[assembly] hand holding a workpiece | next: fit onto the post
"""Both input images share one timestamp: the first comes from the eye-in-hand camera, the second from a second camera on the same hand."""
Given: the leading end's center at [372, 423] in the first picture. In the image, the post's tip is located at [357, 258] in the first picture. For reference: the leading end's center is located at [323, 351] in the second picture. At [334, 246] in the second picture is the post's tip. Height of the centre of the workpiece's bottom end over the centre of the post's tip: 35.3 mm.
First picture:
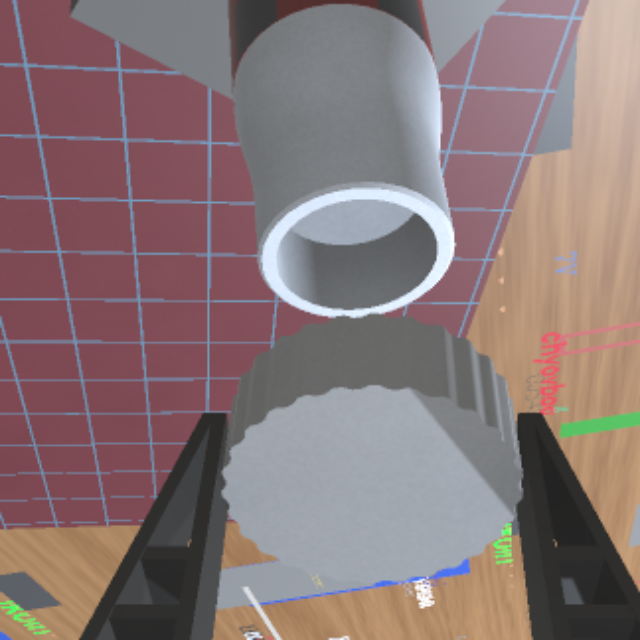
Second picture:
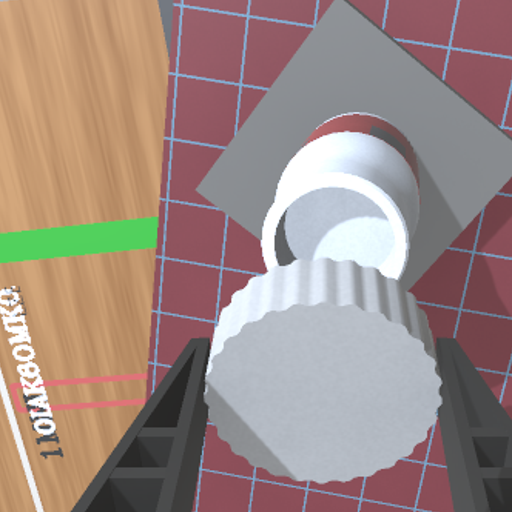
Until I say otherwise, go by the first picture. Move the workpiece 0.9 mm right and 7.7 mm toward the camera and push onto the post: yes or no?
No. That move goes the wrong way. Swing the workpiece's back end 5° right and 13° away from the camera, pivoting on its leading end. Shift the workpiece 0.9 mm right and 7.7 mm away from the camera. Then slide it straight on.
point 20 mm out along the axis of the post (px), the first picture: [370, 362]
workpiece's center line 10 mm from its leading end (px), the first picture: [372, 480]
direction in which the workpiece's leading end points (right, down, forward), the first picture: [0.00, -0.72, 0.69]
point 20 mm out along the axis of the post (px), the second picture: [324, 278]
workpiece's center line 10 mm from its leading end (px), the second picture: [323, 389]
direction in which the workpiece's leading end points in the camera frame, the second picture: [0.00, -0.55, 0.84]
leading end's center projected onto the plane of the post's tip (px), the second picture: [340, 281]
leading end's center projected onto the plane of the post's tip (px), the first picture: [347, 224]
